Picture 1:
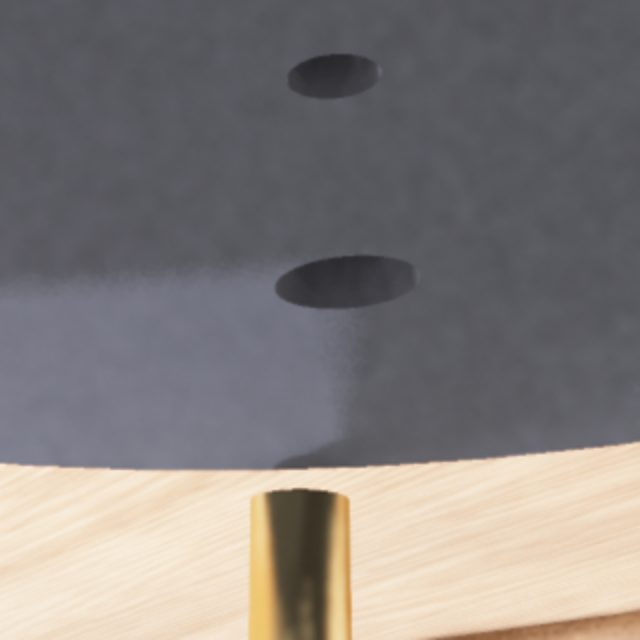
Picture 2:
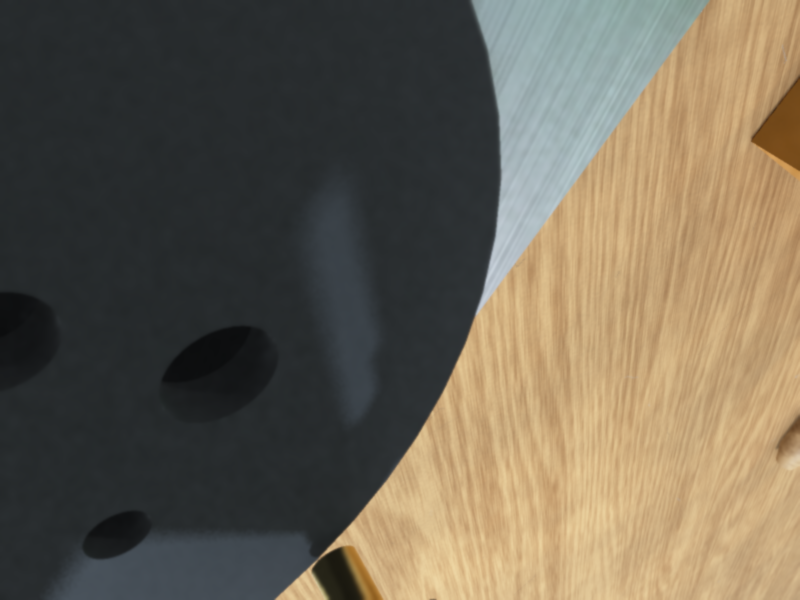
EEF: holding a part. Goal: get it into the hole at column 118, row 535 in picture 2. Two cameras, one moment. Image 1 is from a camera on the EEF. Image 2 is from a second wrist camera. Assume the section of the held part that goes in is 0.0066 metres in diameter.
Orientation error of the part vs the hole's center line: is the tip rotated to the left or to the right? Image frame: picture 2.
Right
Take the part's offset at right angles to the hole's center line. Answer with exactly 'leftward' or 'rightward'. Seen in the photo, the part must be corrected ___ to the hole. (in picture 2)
leftward
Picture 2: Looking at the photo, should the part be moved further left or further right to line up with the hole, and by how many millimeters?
Further left, 20 mm
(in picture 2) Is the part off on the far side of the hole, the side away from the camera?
Yes
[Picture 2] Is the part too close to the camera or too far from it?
Too far
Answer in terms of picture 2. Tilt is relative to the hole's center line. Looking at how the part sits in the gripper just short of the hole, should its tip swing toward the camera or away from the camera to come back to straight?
Its tip should swing 2° away from the camera.
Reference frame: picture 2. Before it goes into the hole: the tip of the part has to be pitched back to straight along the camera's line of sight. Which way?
Away from the lens
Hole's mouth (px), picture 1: [347, 283]
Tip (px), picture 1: [300, 501]
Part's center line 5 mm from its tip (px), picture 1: [300, 579]
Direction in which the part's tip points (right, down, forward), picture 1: [0.00, -0.87, 0.49]
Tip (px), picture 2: [333, 561]
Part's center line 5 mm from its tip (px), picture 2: [350, 593]
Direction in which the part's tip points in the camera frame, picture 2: [-0.49, -0.65, 0.58]
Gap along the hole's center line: 2 mm
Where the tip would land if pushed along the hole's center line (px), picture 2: [325, 548]
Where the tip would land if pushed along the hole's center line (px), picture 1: [297, 468]
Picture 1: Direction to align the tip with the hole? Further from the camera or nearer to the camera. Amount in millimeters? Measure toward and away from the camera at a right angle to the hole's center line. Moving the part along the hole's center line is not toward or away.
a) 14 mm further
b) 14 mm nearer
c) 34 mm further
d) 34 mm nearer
d
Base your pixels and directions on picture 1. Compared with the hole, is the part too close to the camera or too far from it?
Too far
